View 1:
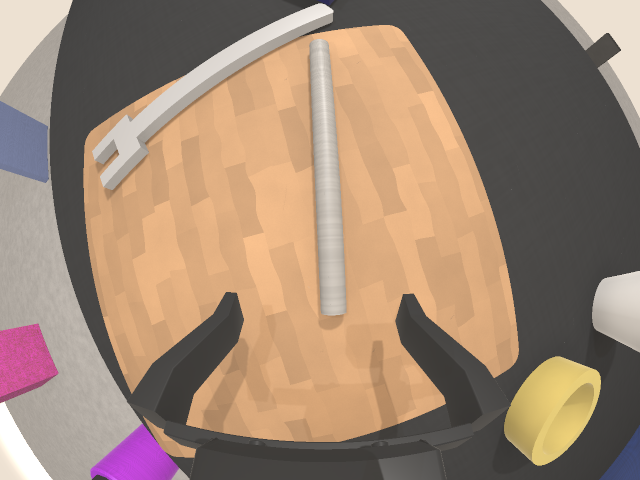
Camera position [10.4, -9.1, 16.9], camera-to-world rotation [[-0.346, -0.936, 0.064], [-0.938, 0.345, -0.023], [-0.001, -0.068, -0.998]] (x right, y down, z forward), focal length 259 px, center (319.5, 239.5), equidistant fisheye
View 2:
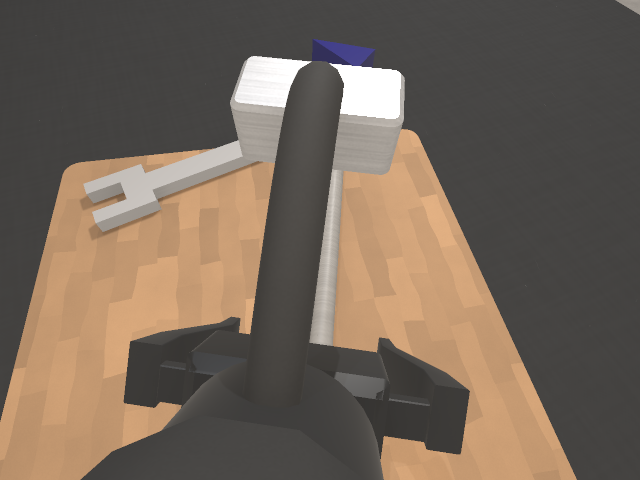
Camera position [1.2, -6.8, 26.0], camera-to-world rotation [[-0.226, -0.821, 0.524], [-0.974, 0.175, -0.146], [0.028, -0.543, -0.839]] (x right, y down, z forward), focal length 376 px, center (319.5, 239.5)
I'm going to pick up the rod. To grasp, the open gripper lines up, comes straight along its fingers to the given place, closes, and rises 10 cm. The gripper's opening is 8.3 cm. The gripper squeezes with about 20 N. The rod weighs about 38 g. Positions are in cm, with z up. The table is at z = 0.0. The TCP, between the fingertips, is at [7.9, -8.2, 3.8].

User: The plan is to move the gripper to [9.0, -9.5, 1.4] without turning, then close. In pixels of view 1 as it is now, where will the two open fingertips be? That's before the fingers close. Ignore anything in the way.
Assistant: [265, 276] and [400, 277]

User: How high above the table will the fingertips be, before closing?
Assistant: 1.4 cm

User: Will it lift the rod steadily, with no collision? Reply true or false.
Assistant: true

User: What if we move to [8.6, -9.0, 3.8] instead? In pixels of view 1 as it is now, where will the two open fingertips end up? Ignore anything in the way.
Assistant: [250, 290] and [409, 290]

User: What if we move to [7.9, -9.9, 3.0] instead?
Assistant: [273, 294] and [421, 293]

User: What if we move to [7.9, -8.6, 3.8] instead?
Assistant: [247, 305] and [405, 305]

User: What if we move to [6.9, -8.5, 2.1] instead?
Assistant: [260, 316] and [399, 316]

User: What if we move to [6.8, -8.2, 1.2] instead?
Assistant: [259, 315] and [391, 315]
